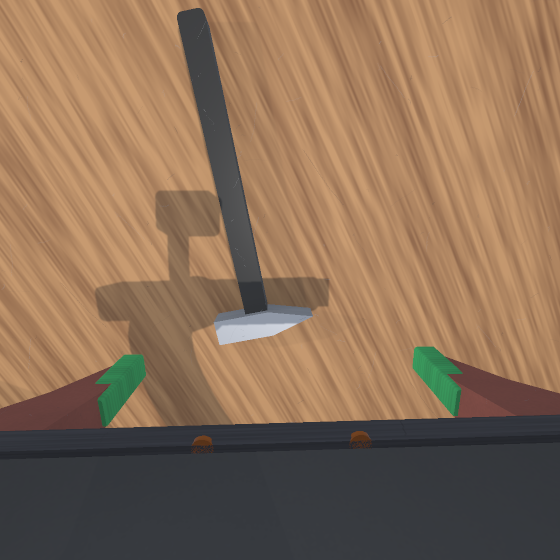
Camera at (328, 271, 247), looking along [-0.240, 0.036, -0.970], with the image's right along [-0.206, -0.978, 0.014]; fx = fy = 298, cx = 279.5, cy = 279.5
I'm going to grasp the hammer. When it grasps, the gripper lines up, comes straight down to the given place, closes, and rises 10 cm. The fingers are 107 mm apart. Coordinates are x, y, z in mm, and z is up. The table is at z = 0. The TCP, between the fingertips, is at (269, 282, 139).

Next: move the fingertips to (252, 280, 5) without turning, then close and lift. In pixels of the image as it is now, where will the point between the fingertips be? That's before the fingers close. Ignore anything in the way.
(283, 298)

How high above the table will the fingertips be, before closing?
5 mm

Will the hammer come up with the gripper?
Yes

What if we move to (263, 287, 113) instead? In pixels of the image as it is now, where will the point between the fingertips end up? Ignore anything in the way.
(270, 346)

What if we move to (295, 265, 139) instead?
(307, 292)

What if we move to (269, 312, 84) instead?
(228, 323)

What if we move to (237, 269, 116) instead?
(316, 388)
